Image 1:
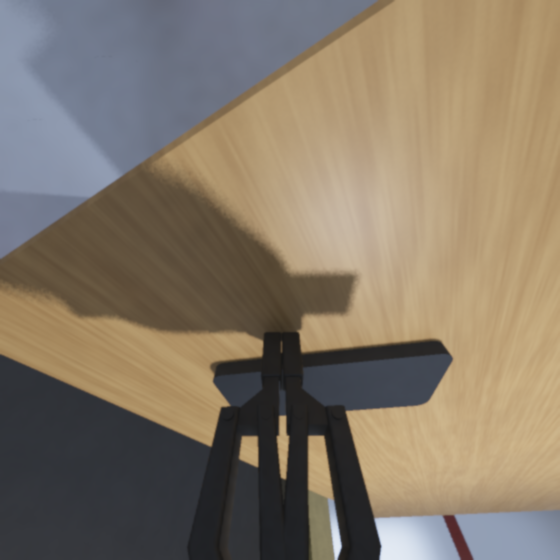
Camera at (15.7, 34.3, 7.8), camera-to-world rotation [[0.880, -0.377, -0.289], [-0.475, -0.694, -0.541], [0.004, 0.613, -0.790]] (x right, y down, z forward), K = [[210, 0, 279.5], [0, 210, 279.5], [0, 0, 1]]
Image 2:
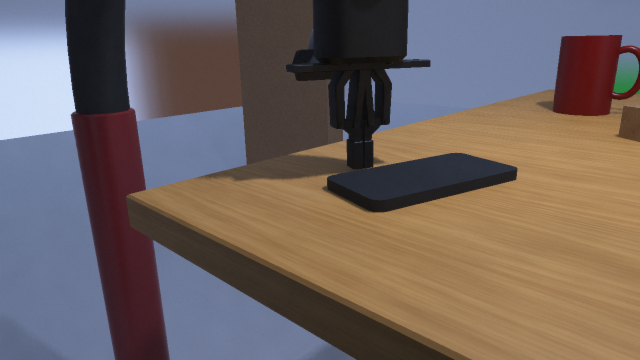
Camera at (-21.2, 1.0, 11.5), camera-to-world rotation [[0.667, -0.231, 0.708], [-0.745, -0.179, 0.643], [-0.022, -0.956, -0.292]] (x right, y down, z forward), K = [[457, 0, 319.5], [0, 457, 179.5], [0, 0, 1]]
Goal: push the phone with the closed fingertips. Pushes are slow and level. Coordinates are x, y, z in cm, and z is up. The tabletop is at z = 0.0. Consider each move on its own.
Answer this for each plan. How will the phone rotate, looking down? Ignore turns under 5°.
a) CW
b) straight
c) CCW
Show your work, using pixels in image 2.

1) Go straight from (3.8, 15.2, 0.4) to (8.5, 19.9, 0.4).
Center of mass: (423, 177)
Path: (416, 214) to (395, 184)
Looking along the push, its line passes 2.7 cm left of the center of mass.
Pushing on the left turns it clockwise.
Answer: a

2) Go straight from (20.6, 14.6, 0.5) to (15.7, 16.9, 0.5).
Center of mass: (423, 177)
Path: (517, 162) to (470, 169)
Looking along the push, its line passes 0.1 cm left of the center of mass.
That leaves almost no lever to turn it.
Answer: b
